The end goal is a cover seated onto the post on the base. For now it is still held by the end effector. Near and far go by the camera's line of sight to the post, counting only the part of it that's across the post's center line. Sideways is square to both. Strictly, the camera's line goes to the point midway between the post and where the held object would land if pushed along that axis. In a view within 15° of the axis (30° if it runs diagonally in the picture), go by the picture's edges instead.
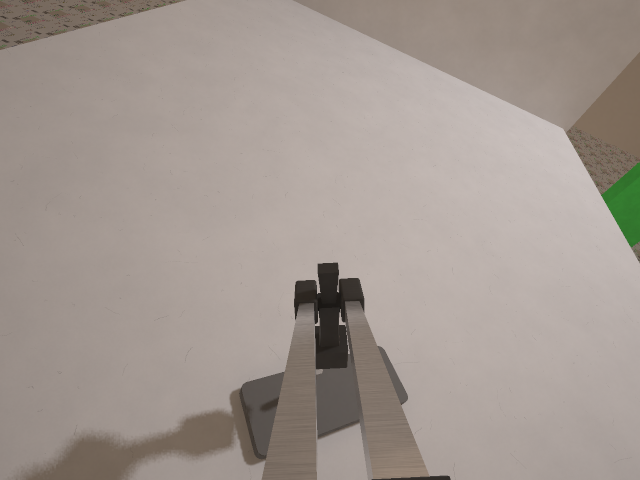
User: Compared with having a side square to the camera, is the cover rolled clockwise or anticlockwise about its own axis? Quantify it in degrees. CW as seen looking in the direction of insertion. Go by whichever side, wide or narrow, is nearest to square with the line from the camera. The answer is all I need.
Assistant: 2° anticlockwise
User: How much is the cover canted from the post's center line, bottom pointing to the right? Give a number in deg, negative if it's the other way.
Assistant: 18
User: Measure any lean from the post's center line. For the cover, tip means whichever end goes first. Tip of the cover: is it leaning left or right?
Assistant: Right.
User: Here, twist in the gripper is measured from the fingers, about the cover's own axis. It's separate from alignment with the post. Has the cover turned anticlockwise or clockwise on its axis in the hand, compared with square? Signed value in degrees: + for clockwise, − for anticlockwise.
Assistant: 0
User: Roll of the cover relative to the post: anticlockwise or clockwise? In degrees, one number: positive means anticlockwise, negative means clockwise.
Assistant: -21
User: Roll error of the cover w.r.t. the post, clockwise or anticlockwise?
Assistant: Clockwise
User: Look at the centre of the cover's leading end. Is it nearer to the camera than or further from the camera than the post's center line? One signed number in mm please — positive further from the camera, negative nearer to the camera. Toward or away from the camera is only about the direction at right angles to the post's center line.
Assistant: 1.2
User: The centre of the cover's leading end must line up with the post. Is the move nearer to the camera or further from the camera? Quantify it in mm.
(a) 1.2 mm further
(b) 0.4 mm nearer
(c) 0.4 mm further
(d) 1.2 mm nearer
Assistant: d
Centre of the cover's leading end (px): (329, 355)
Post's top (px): (317, 370)
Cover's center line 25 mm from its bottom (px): (329, 327)
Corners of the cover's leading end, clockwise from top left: (312, 342), (345, 341), (347, 368), (313, 369)
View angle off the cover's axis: 29°
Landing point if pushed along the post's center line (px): (319, 369)
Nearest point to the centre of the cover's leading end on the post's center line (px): (328, 356)
